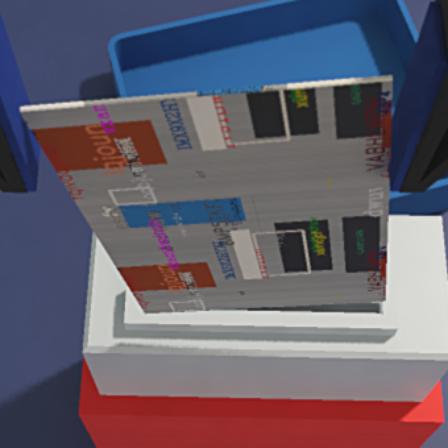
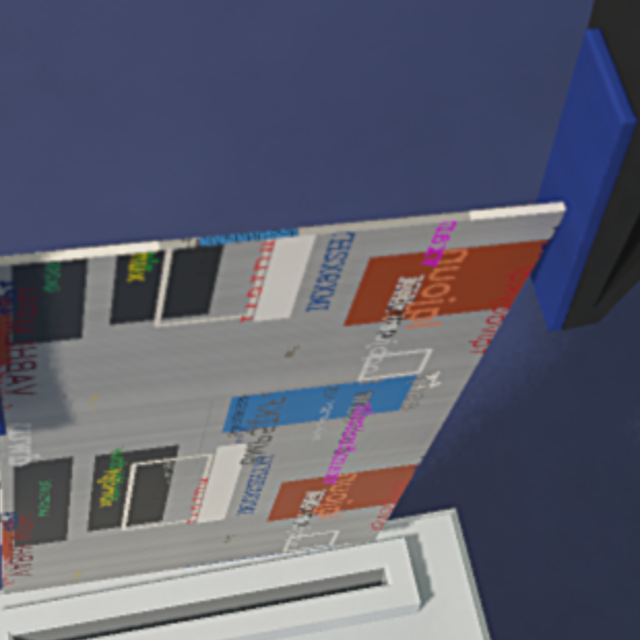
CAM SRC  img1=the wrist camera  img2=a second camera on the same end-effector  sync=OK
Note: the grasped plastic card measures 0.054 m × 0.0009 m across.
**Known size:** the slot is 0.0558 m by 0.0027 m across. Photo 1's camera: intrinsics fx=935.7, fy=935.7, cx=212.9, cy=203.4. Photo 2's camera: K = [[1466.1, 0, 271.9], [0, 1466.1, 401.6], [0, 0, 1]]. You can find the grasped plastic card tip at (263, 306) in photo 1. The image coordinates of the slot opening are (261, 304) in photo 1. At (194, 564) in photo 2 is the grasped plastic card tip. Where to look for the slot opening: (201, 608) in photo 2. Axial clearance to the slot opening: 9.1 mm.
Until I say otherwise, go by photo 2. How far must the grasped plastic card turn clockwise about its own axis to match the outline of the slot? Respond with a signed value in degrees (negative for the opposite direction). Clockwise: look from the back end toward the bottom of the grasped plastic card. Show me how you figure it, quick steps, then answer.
Across its bottom, its midline runs from (13, 590) to (365, 538)
Matched to the slot, that would run from (12, 587) to (366, 542)
So it's rolled about 1° anticlockwise
So: 1
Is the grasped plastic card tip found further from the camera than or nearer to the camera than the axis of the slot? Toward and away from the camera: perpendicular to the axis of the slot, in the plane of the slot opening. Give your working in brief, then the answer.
Photo 2: bottom at (194, 564), slot at (201, 608)
Photo 1: bottom at (263, 306), slot at (261, 304)
Let g be the gap along the axis, d the offset away from photo 2's camera, and s the offset to the right in photo 2
s ≈ -0.2 mm
In photo 2 it looks 6.3 mm out along the axis: 0.31 g + 0.95 d = 6.3
In photo 1 it looks -0.3 mm out along the axis: 0.34 g - 0.93 d - 0.09 s = -0.3
Solving: g = 9.1 mm, d = 3.7 mm
So: Further
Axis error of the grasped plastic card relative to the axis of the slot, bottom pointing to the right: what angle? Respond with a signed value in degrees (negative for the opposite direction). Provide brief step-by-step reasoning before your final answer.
Bottom at (194, 564)
50 mm back along its center line: (240, 407)
If it were straight, that would be at (172, 412)
The difference has a component of 67.6 px to the right
At about 8.91 px/mm, that's 67.6 / 8.91 = 7.6 mm
Its back end leans asin(7.6 / 50) = 9° that way, so its bottom points to the left
So: -9
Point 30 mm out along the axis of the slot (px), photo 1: (267, 254)
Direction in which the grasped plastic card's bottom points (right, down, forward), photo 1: [0.15, 0.45, 0.88]
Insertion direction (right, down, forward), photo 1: [0.00, 0.44, 0.90]
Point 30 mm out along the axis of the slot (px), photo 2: (191, 535)
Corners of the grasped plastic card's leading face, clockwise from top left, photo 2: (13, 587), (364, 536), (365, 541), (13, 594)
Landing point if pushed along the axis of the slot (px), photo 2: (197, 585)
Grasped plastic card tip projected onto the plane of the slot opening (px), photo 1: (261, 319)
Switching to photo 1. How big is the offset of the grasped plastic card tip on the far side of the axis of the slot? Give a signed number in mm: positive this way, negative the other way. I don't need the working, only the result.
-3.6
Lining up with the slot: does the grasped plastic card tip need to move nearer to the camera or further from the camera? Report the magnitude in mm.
3.6 mm further
